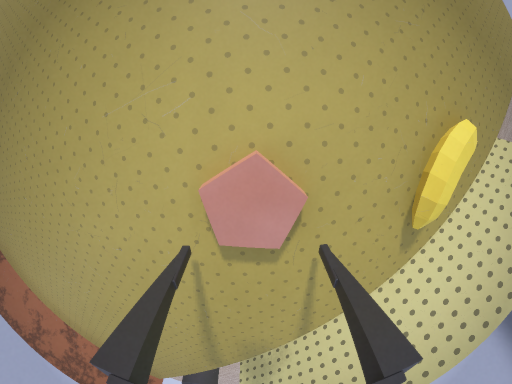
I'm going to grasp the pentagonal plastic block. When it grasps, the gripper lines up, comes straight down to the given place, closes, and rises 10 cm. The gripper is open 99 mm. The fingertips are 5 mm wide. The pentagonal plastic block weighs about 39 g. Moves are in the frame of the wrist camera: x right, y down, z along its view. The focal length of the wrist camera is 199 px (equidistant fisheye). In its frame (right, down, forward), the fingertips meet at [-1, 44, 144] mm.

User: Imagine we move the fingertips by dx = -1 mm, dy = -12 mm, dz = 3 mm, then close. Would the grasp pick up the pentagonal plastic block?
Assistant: Yes
